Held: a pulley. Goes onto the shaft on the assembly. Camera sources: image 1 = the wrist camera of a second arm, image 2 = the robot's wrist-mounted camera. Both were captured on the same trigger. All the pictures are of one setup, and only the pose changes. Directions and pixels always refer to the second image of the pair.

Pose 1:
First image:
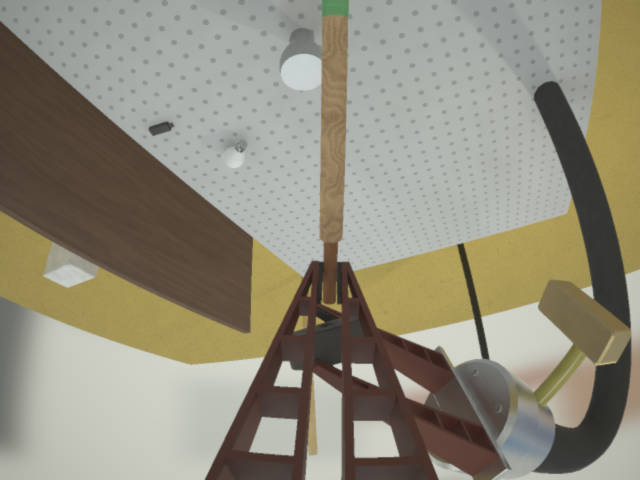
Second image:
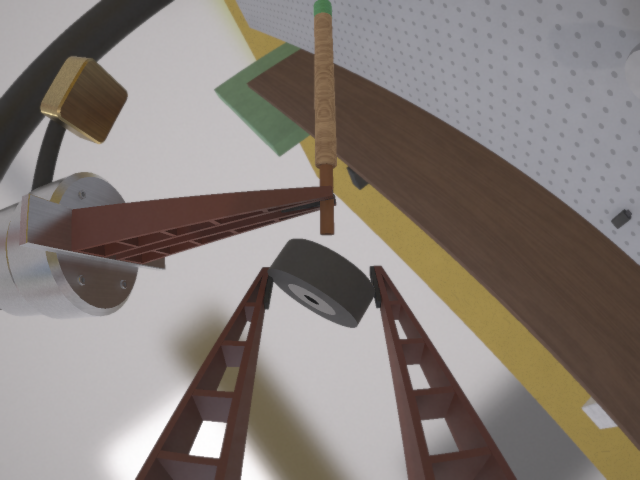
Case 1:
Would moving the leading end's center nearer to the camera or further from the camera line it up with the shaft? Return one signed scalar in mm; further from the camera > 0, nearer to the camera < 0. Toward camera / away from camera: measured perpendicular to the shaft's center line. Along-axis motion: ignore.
-1.1
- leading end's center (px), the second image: [331, 269]
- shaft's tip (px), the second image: [327, 234]
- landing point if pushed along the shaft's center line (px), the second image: [330, 234]

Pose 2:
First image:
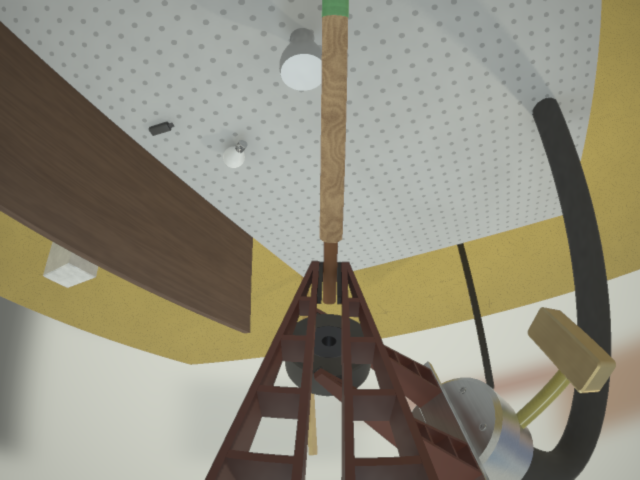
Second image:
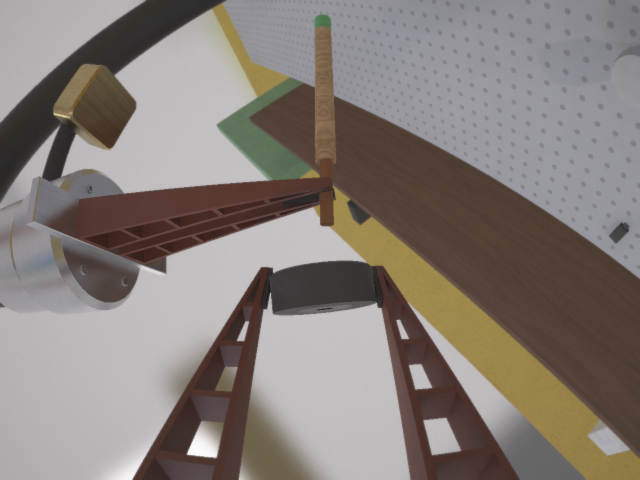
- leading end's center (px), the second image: [320, 272]
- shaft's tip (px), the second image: [326, 224]
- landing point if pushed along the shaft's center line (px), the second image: [320, 224]

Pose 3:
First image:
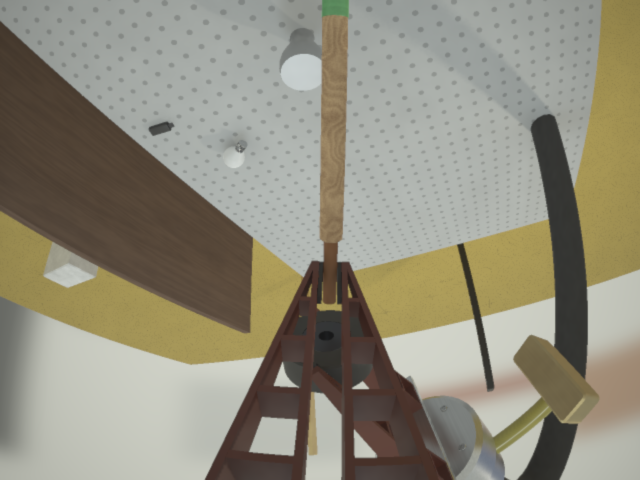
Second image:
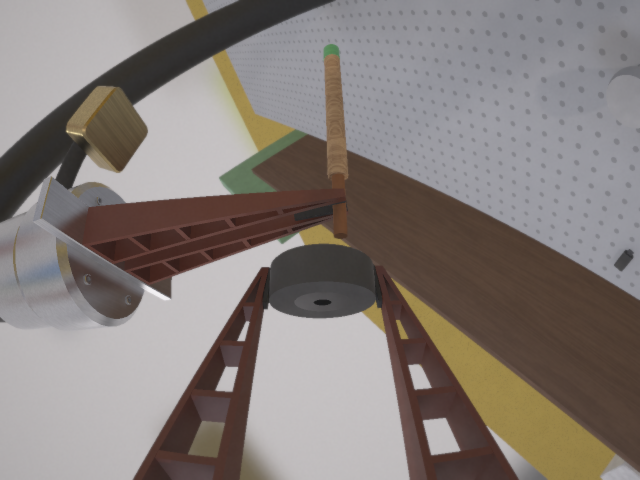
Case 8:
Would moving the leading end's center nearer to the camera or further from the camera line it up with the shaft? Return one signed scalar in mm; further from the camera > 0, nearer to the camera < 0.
-1.8
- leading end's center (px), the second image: [321, 267]
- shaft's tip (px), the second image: [340, 236]
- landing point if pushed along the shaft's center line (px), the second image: [321, 238]

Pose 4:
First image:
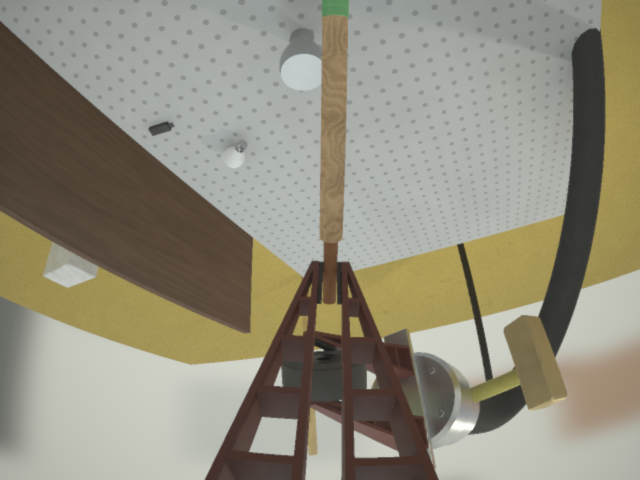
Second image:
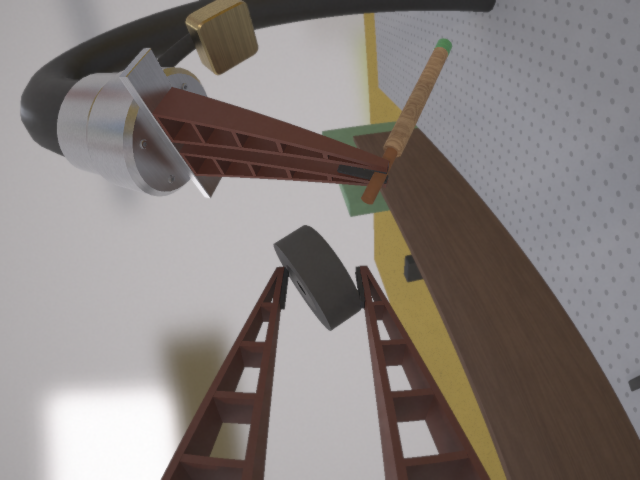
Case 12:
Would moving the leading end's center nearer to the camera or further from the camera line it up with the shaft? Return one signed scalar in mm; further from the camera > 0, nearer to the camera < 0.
-2.1
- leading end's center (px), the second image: [332, 267]
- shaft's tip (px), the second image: [367, 200]
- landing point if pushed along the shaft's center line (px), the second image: [366, 202]
